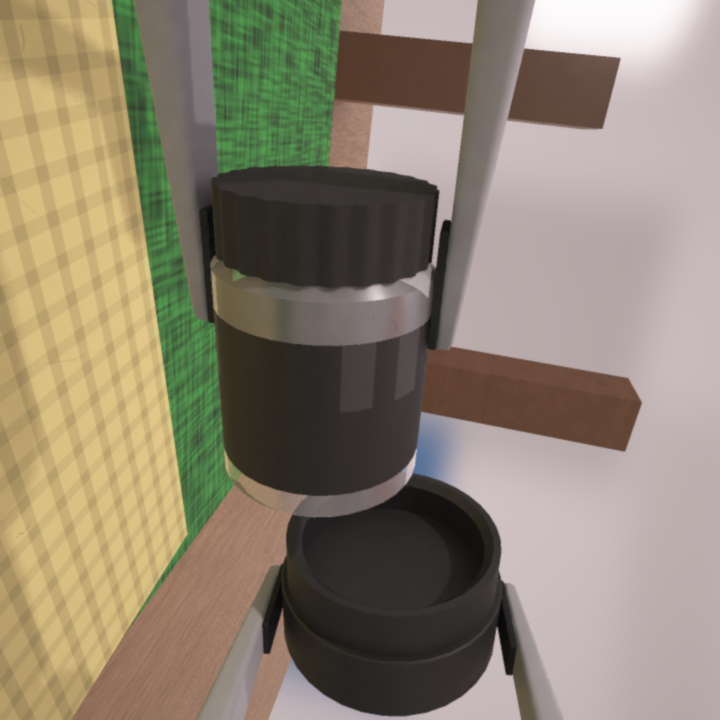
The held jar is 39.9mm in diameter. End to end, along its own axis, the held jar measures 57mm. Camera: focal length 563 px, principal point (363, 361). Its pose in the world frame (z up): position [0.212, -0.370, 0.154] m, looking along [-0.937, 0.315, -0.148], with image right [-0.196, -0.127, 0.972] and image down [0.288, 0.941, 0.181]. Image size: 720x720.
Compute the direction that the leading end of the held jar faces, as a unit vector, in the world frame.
[-0.16, 0.99, 0.05]

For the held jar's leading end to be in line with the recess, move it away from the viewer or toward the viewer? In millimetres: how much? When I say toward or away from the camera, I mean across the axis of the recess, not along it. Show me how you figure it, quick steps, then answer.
Leading end at (321, 458), recess at (392, 531)
Gap along the axis ≈ 27.5 mm
Pushed straight in, it lands at (322, 559)
Its miss has a component of 30.0 px toward the viewer
Scale that way ≈ 2.85 px/mm
Offset = 30.0 / 2.85 = 10.5 mm
Final answer: 10.5 mm away

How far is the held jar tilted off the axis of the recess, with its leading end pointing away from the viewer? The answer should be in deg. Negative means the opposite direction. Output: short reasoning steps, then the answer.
Leading end at (321, 458)
50 mm back along its center line: (325, 225)
If it were straight, that would be at (319, 221)
The difference has a component of 3.5 px toward the viewer
At about 1.01 px/mm, that's 3.5 / 1.01 = 3.5 mm
Its back end leans asin(3.5 / 50) = 4° that way, so its leading end points away from the viewer
Final answer: 4

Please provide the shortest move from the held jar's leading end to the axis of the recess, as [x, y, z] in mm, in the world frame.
[-13.5, -2.6, 14.5]

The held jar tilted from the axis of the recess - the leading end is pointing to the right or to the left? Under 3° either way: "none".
none

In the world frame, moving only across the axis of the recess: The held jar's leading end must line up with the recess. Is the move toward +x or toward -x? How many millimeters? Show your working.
Move to the right ≈ 17.0 mm, along [-0.19, -0.10, 0.98]
Move away from the viewer ≈ 10.6 mm, along [-0.98, -0.07, -0.20]
x: 17.0 × -0.19 + 10.6 × -0.98 = -13.6 mm
Final answer: 13.6 mm -x

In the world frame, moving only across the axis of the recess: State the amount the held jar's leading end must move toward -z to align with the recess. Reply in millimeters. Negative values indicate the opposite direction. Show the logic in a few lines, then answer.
Move to the right ≈ 17.0 mm, along [-0.19, -0.10, 0.98]
Move away from the viewer ≈ 10.6 mm, along [-0.98, -0.07, -0.20]
z: 17.0 × 0.98 + 10.6 × -0.2 = 14.5 mm
Final answer: -14.5

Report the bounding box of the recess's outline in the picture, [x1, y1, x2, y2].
[301, 478, 485, 602]

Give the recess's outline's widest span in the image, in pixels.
184

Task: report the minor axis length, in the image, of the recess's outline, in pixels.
122

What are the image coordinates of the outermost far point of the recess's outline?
(389, 478)

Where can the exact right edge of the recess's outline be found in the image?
(483, 533)

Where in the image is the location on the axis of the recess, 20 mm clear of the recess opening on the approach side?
(396, 463)

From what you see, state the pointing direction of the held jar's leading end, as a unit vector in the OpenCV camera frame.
[-0.05, 0.89, 0.45]

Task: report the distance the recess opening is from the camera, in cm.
14.8 cm

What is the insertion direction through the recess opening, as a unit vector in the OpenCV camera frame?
[-0.02, 0.92, 0.39]

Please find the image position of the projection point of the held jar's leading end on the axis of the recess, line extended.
(397, 435)

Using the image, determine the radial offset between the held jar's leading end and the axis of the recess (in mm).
20.0
